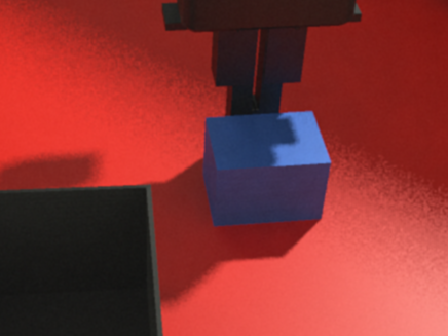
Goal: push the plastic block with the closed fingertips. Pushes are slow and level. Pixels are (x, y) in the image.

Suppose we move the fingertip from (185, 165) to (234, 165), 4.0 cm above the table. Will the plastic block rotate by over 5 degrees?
Yes.

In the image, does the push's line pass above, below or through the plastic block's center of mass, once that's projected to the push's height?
Below it

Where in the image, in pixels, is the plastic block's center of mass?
(263, 168)

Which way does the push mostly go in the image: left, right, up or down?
right
